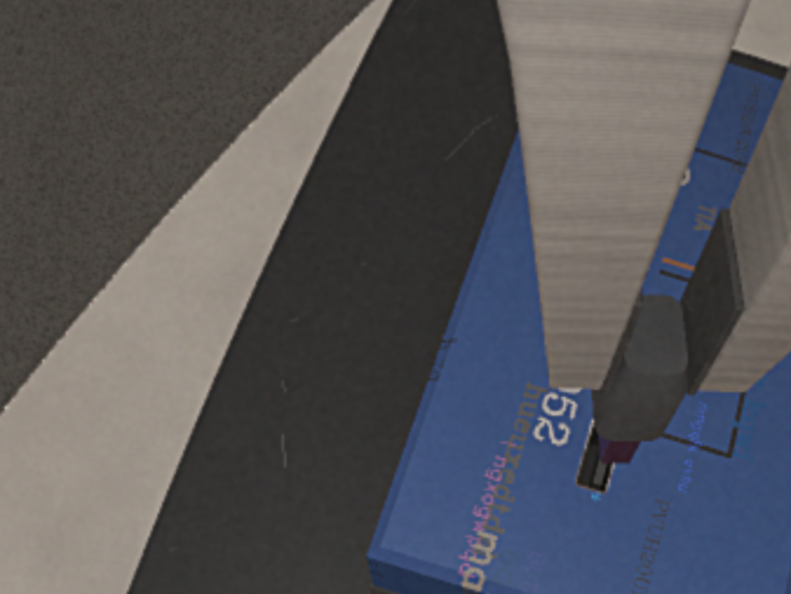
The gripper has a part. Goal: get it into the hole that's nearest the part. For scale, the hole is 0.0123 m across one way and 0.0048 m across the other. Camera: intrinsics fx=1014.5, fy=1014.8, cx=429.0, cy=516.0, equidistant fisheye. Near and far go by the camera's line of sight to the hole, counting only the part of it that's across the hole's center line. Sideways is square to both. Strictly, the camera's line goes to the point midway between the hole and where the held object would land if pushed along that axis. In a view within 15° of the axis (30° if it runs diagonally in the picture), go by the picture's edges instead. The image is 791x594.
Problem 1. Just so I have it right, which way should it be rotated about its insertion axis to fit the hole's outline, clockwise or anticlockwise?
Clockwise

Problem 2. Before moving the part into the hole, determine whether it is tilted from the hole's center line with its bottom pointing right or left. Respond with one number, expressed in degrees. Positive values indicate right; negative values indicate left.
0

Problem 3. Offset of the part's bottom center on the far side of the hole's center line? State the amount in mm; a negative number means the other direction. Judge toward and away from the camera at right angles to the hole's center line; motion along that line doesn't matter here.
0.9

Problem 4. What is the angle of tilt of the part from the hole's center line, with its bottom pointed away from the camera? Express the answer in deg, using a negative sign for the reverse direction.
0
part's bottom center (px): (612, 427)
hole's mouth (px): (600, 453)
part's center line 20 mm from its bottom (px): (637, 370)
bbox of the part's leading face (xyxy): [595, 390, 629, 464]
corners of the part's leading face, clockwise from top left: (595, 390), (624, 391), (629, 464), (600, 464)
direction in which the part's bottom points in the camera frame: [0.00, 0.29, 0.96]
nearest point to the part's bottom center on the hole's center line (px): (609, 431)
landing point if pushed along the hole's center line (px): (602, 449)
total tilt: 0 degrees
